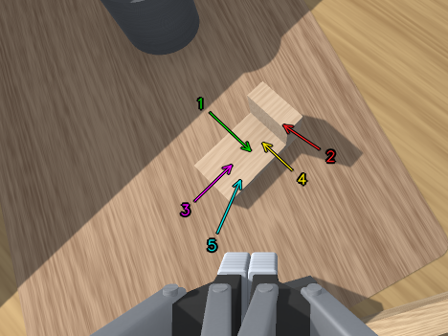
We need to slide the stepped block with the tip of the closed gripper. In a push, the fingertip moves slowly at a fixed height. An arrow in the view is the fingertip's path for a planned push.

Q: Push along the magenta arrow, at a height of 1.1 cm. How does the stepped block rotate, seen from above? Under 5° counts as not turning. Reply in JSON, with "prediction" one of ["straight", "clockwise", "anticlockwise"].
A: {"prediction": "straight"}
